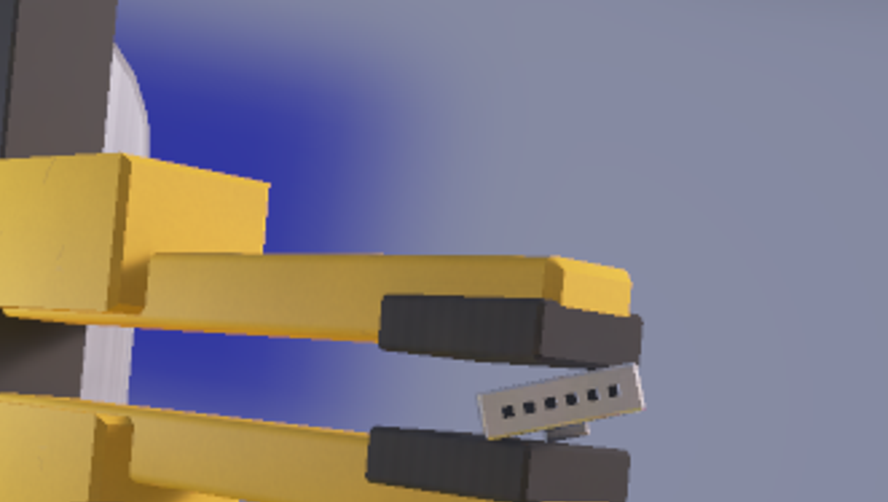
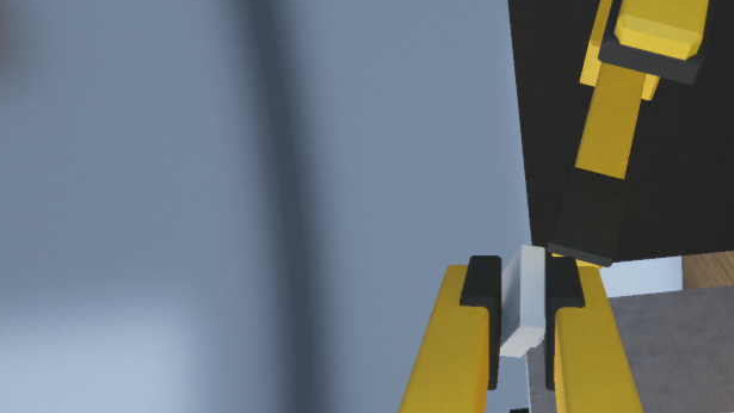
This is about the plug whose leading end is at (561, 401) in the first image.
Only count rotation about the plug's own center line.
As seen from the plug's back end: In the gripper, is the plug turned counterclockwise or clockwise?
clockwise
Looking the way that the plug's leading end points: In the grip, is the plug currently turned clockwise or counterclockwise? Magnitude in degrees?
clockwise, 17°
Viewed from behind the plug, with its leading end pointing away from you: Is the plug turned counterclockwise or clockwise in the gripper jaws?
clockwise
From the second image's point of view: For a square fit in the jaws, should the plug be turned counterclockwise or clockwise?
counterclockwise
